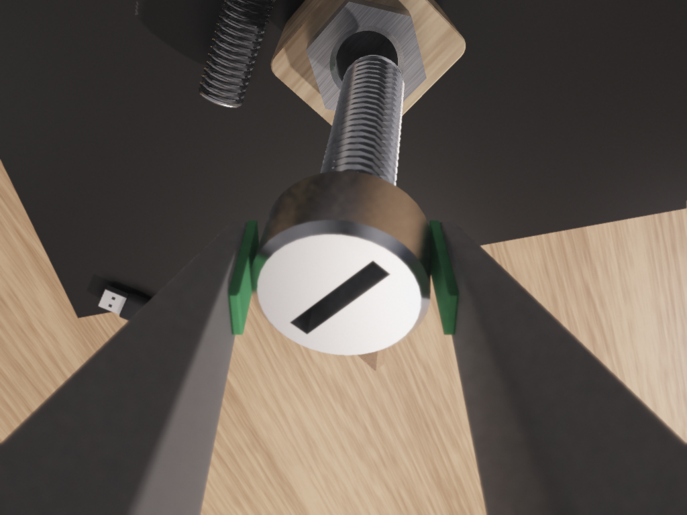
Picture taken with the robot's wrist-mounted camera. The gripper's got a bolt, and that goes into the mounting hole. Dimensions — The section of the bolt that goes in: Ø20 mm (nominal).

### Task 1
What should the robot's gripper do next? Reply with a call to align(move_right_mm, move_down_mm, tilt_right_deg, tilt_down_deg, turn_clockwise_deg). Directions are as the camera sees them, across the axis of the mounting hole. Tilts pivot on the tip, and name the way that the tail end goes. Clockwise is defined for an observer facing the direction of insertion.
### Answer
align(-2.0, -3.4, 6, -10, 0)
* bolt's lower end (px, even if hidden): (374, 82)
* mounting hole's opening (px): (367, 64)
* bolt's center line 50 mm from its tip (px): (360, 165)
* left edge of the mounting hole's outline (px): (335, 64)
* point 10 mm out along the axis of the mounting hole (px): (367, 71)
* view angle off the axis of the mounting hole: 14 degrees
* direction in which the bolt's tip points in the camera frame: [0.11, -0.64, 0.76]
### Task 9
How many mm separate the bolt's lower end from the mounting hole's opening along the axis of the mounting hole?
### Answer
Unclear when looking along the axis: probably 1 to 25 mm. A side view would settle it.
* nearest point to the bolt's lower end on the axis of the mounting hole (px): (368, 72)
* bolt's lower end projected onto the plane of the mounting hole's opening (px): (372, 74)
